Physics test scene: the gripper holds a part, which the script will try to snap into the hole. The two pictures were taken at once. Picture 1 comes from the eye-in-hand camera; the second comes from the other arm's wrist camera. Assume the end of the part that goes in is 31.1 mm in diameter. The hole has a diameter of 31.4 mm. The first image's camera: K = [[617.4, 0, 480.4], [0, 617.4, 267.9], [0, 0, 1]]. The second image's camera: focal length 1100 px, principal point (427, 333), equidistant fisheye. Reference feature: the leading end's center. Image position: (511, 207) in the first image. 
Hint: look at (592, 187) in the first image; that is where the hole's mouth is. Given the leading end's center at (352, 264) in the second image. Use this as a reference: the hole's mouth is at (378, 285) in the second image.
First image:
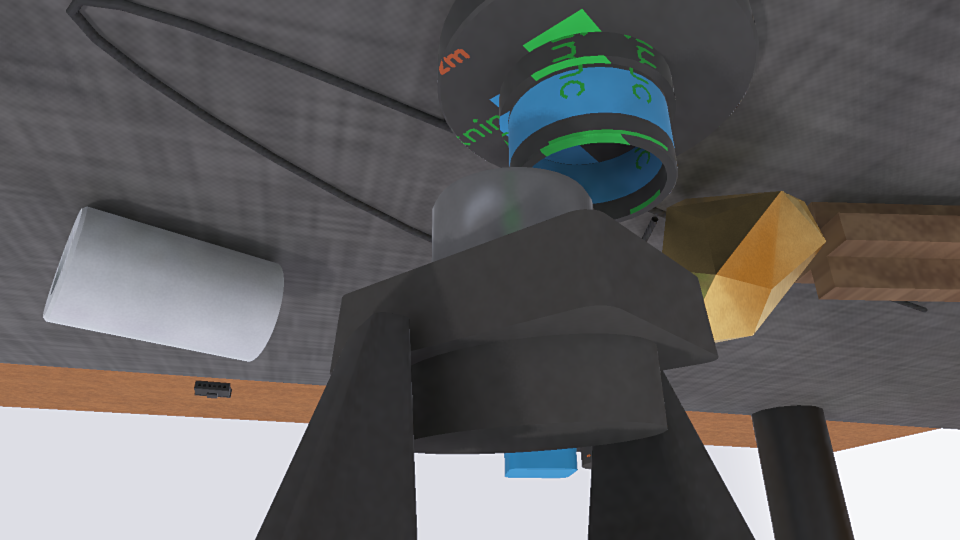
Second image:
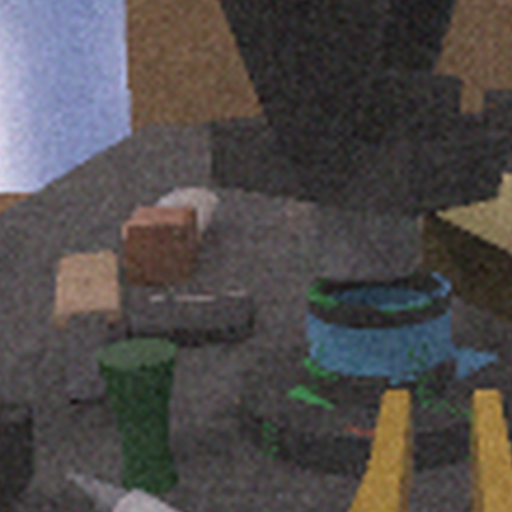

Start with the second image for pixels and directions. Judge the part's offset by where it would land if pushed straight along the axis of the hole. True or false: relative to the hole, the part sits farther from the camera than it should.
False
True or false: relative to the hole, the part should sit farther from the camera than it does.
True
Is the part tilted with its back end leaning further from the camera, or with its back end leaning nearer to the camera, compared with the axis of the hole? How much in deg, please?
Further, 2°
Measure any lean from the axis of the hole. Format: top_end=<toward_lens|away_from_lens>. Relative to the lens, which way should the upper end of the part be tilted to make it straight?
top_end=toward_lens
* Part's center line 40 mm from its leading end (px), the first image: (520, 414)
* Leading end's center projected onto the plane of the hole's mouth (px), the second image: (353, 310)
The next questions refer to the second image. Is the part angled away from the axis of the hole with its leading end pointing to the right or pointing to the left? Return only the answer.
Left
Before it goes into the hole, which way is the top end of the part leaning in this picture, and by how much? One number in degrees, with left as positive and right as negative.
-4°
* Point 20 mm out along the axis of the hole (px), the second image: (376, 207)
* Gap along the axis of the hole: 11.2 mm
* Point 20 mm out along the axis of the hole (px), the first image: (600, 269)
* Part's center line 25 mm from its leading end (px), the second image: (356, 156)
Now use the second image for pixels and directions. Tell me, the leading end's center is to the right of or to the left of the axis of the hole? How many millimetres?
Left, 6.1 mm
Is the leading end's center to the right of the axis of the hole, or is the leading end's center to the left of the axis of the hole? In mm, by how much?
Left, 6.1 mm
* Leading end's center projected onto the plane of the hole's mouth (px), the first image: (510, 160)
